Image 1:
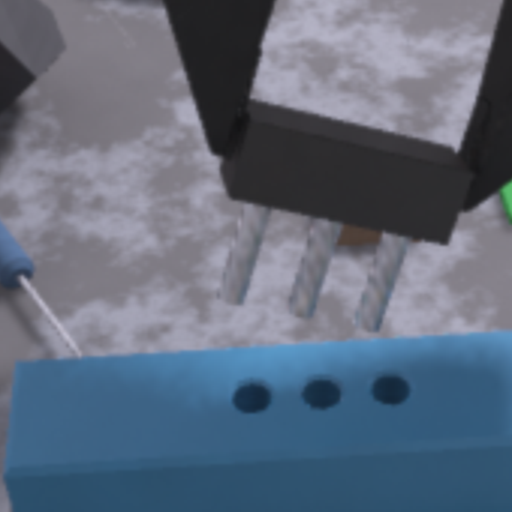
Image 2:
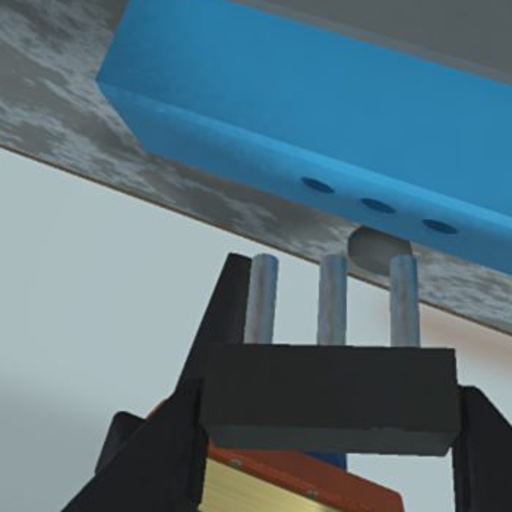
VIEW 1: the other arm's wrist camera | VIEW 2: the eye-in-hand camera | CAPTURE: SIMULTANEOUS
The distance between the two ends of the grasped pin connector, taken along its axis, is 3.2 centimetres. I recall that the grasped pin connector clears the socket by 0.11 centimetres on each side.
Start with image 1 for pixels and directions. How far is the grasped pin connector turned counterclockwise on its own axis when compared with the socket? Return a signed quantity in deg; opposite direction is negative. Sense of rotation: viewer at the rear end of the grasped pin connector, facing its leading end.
+2
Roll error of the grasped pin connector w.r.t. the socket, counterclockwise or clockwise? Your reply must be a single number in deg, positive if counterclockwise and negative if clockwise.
+2
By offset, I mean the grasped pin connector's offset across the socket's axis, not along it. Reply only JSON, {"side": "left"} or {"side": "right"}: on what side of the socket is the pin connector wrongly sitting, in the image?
{"side": "left"}
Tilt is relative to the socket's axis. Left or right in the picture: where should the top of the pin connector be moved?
Left
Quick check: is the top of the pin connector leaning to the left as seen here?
No.
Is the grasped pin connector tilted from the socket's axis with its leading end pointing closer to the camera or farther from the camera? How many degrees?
22° closer
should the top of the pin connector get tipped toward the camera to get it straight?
yes
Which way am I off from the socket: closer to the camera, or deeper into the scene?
Deeper into the scene.
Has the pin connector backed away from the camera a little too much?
Yes
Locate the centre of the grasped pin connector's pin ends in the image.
(299, 312)
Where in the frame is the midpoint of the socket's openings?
(321, 391)
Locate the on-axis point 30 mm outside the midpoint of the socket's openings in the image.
(321, 263)
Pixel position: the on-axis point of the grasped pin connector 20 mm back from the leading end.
(333, 204)
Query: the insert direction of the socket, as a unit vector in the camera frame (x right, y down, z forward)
[0.03, 0.70, 0.72]
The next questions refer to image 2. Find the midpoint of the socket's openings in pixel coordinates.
(376, 208)
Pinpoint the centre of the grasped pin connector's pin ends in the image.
(333, 261)
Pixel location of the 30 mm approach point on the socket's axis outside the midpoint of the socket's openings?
(319, 359)
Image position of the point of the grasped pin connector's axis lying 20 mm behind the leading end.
(330, 366)
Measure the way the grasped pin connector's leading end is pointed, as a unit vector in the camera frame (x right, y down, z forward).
[0.06, -0.89, 0.44]
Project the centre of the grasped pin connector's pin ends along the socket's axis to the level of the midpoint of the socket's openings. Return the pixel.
(361, 191)
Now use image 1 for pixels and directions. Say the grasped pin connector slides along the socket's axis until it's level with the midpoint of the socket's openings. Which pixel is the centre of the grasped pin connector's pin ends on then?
(300, 367)
